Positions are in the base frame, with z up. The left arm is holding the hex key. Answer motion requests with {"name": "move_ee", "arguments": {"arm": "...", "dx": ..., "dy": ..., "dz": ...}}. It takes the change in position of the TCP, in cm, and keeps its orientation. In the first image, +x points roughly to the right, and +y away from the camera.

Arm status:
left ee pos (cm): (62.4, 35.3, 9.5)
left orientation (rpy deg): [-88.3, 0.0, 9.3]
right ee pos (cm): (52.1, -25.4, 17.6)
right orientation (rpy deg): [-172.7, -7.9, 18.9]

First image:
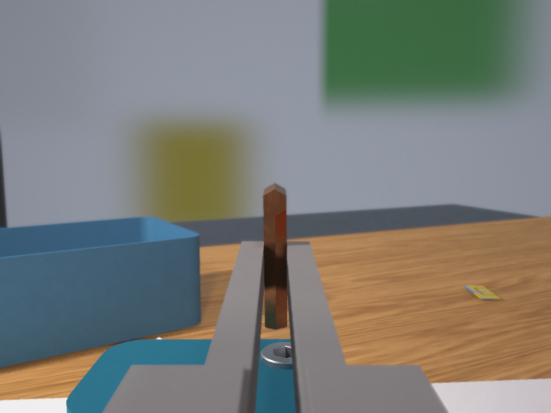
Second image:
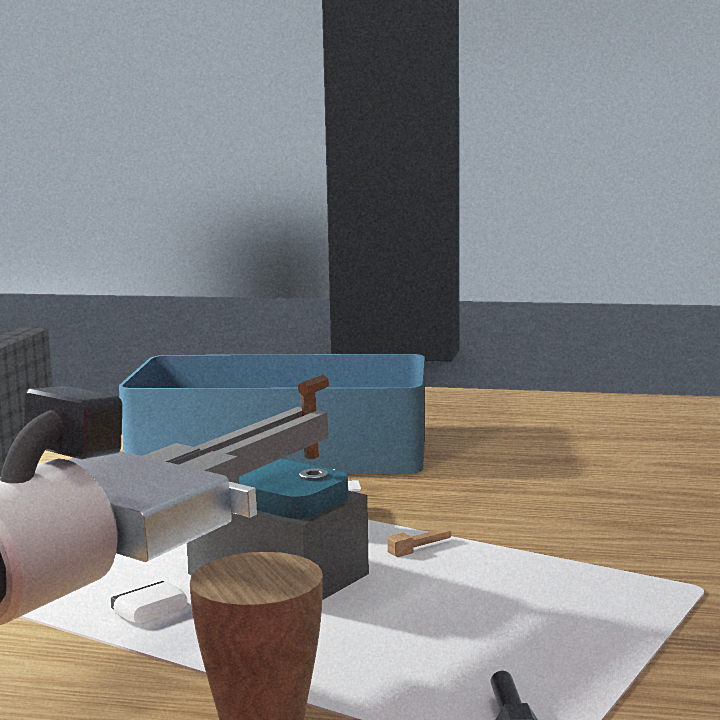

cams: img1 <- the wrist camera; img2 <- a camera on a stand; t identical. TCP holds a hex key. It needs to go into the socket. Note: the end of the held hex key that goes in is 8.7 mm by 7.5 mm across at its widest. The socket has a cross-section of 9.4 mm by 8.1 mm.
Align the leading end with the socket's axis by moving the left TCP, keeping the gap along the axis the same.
{"name": "move_ee", "arguments": {"arm": "left", "dx": 0.4, "dy": -0.2, "dz": 0.0}}
